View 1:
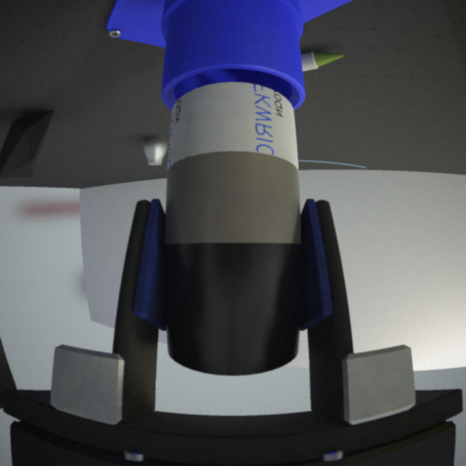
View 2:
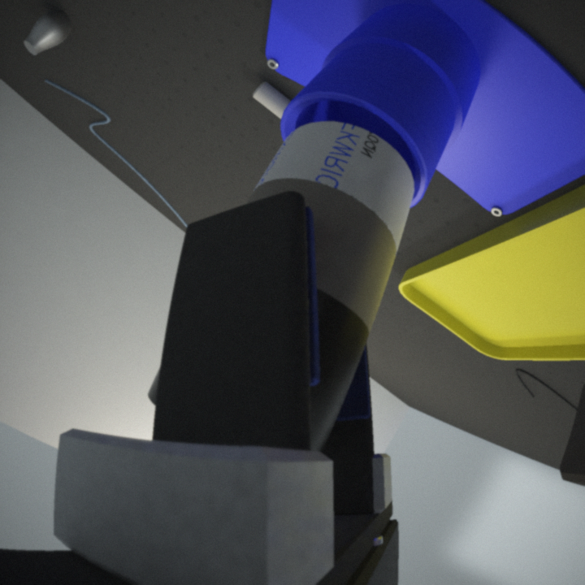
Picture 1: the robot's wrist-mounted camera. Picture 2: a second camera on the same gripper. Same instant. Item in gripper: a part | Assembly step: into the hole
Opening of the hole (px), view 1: [233, 101]
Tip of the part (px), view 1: [232, 116]
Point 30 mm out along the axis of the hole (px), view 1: [234, 205]
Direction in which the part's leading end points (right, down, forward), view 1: [0.00, -1.00, 0.07]
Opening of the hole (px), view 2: [349, 159]
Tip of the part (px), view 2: [345, 175]
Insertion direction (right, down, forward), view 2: [0.52, -0.83, 0.21]
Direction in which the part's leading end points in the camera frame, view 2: [0.39, -0.87, 0.30]
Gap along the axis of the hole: 5.6 mm
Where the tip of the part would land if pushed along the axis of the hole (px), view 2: [355, 160]
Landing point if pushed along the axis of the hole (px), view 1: [232, 98]
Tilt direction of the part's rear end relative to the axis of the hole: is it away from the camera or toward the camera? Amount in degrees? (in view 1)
Toward, 9°
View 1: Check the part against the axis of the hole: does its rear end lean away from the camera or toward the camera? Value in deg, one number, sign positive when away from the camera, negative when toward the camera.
-9
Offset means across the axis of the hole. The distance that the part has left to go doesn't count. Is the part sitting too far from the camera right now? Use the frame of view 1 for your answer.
No
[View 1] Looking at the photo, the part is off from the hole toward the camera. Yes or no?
Yes
